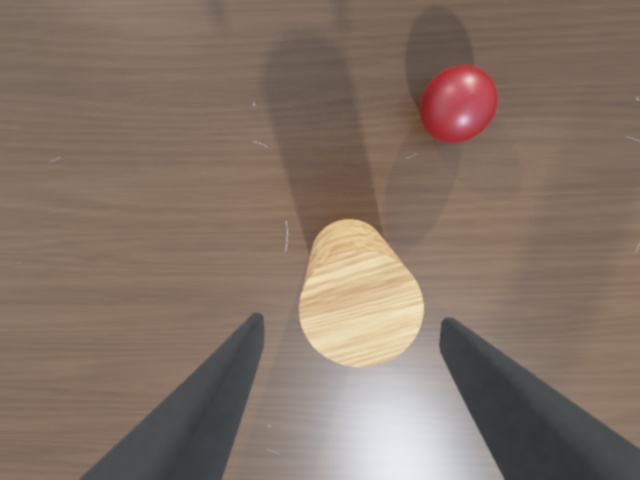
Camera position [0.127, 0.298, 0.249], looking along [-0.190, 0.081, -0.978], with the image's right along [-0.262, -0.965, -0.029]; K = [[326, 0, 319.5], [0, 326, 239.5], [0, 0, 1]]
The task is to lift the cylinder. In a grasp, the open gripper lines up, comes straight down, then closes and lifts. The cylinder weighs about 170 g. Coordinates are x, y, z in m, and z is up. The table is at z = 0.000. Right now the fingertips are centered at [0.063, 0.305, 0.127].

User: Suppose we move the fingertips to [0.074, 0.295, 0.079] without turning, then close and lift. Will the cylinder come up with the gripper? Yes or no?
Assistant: Yes
